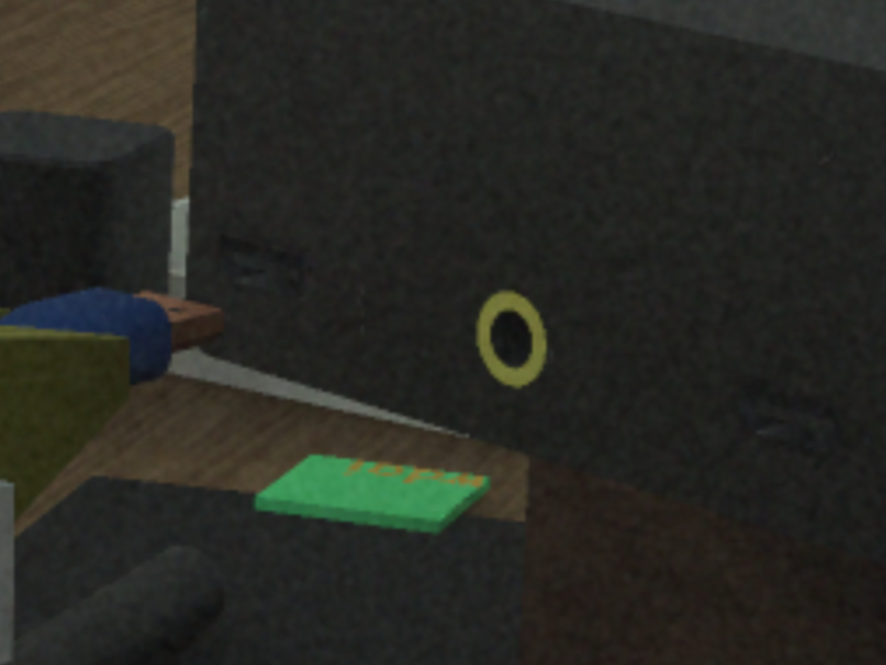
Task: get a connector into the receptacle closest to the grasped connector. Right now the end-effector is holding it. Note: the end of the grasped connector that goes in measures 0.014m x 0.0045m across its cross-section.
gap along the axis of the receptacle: 10.9 mm
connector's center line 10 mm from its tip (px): (123, 333)
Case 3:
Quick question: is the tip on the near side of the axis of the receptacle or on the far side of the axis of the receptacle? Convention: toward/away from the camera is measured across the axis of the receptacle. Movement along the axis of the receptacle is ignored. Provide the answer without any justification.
far side
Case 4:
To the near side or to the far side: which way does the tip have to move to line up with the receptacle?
near side
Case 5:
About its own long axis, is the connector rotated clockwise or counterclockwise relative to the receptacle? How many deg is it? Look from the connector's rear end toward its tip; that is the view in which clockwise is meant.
3 degrees counterclockwise
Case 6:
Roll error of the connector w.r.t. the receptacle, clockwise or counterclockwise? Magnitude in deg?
3 degrees counterclockwise
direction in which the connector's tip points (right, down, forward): [0.61, -0.01, 0.79]
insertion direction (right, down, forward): [0.61, -0.01, 0.79]
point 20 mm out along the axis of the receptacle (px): (138, 296)
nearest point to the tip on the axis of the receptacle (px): (195, 282)
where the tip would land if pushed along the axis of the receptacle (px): (251, 302)
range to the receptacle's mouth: 53.8 cm
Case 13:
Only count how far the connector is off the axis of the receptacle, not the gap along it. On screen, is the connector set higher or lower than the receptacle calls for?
lower
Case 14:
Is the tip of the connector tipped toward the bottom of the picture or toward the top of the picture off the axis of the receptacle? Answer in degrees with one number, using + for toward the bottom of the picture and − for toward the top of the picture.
0
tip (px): (185, 318)
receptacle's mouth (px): (261, 267)
